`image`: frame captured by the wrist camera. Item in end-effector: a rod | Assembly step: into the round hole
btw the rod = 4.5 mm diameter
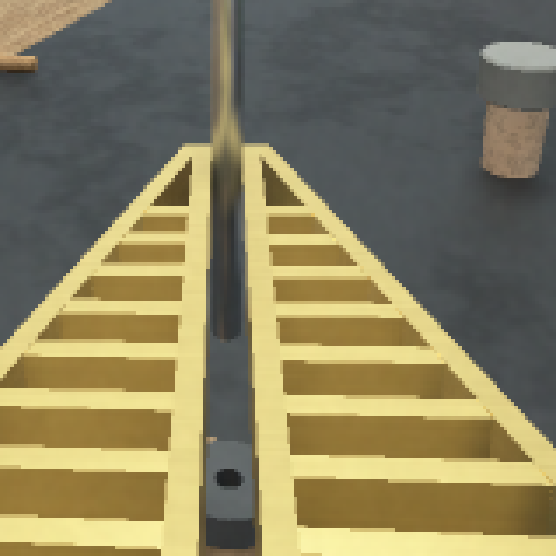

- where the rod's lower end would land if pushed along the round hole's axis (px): (222, 474)
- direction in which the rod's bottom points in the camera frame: [0.04, 0.93, 0.36]
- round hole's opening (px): (229, 478)
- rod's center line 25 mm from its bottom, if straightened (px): (230, 193)
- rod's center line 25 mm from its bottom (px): (226, 190)
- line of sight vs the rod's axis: 57°
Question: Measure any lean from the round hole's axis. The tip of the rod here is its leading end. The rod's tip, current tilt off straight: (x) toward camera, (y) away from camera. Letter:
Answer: x
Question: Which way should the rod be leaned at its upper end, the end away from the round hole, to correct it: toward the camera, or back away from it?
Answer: Toward the camera
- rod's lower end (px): (226, 335)
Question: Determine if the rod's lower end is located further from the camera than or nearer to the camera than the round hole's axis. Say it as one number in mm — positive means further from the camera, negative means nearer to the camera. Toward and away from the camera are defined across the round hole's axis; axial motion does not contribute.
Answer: +0.9
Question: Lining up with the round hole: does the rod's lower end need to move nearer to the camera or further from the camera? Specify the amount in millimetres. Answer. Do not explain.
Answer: 0.9 mm nearer
